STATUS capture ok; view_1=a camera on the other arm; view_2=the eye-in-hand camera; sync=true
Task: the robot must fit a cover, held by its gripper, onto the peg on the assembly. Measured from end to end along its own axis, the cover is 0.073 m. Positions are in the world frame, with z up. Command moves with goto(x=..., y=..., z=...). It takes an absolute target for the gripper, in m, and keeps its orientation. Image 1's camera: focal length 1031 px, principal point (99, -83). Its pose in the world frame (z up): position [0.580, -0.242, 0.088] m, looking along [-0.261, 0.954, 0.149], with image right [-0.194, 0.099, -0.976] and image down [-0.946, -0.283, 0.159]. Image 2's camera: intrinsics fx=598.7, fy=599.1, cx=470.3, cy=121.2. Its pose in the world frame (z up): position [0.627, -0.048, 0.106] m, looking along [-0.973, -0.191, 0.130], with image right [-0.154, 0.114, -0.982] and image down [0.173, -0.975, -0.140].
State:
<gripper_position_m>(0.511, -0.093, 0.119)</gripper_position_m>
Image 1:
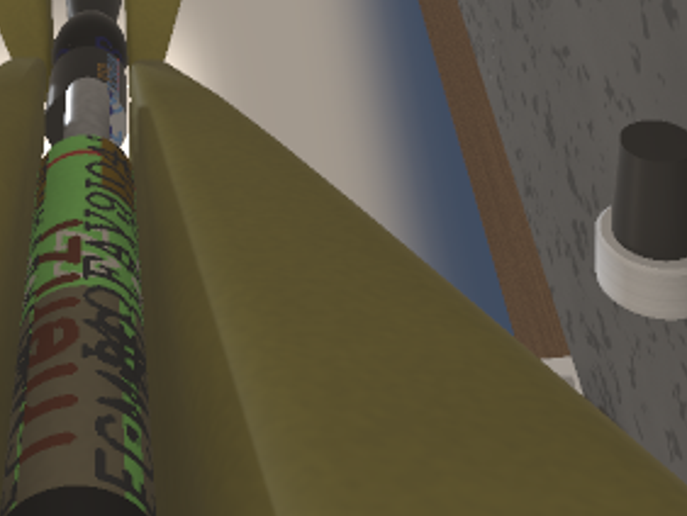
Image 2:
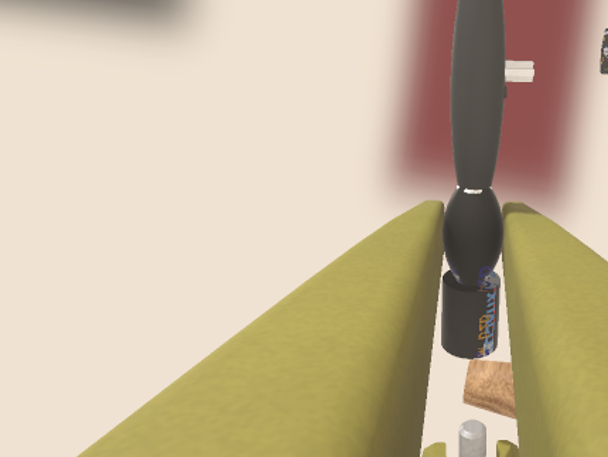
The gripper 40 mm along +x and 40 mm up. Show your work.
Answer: Now at (0.511, -0.093, 0.119)
Move by (0.040, 0.000, 0.040)
x: 0.511 + 0.040 = 0.551
y: -0.093 + 0.000 = -0.093
z: 0.119 + 0.040 = 0.159
Answer: goto(x=0.551, y=-0.093, z=0.159)
